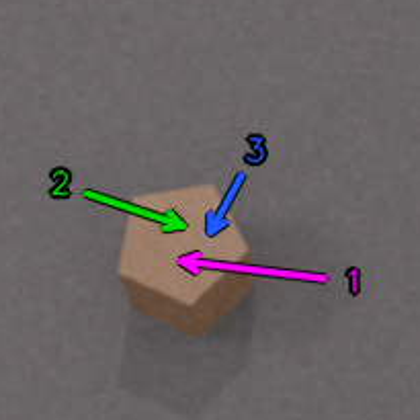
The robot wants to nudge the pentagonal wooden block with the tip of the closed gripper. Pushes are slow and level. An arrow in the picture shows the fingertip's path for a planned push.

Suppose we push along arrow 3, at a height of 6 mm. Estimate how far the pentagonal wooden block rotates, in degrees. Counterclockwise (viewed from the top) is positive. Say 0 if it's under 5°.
0
